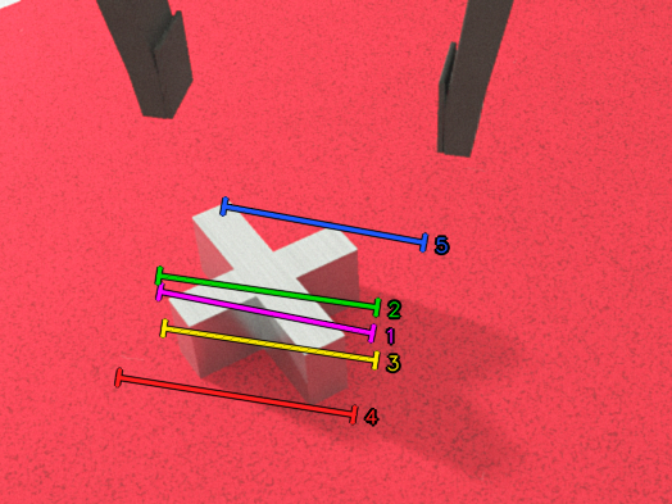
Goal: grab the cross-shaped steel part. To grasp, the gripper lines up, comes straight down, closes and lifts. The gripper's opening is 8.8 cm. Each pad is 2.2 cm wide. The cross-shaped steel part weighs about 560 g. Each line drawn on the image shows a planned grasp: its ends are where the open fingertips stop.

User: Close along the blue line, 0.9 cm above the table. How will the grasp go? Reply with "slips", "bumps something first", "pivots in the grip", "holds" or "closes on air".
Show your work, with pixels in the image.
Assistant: Open fingertips: [224, 206] and [424, 242]
Way in: clear.
Between the pads: nothing. They close 0.7 cm to the side of it.
Answer: closes on air
